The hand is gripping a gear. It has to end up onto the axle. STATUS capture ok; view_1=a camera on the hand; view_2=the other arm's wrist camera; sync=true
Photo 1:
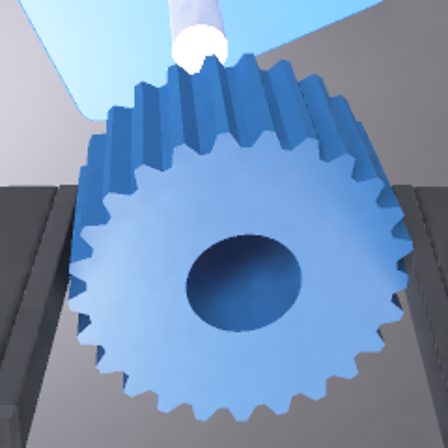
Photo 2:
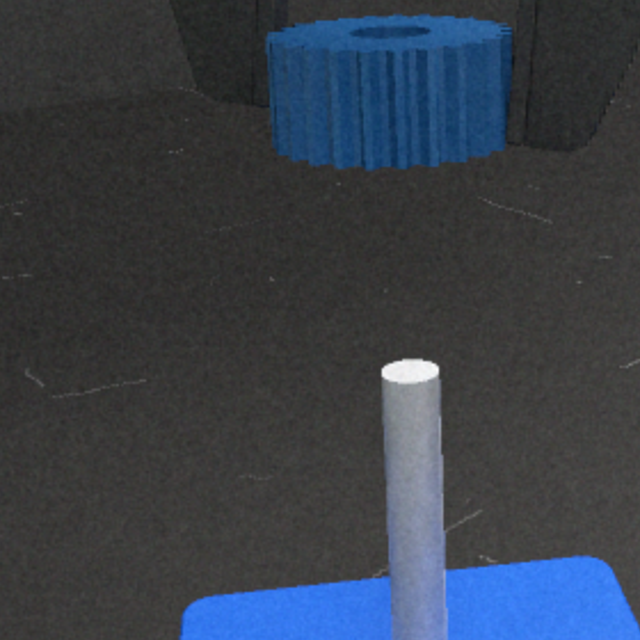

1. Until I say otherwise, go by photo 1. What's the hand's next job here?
It's lined up and straight, so push it straight on.
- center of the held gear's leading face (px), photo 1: (228, 186)
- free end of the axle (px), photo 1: (200, 50)
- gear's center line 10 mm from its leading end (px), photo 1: (240, 260)
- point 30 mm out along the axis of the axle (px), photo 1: (222, 198)
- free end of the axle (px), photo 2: (410, 371)
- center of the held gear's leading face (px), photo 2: (394, 139)
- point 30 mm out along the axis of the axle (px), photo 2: (401, 133)
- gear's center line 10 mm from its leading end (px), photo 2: (391, 55)
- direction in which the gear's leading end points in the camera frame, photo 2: [0.02, 0.97, 0.26]
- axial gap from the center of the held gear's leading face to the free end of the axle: 29.5 mm
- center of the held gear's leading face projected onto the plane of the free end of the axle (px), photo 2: (403, 373)
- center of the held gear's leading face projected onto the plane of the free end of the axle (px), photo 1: (205, 44)
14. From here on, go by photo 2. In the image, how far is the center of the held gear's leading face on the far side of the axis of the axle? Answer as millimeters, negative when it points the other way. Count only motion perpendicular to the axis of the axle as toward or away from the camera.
-0.6
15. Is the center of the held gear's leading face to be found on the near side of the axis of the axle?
yes
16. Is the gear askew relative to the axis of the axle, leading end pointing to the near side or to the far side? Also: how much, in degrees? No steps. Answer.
0°
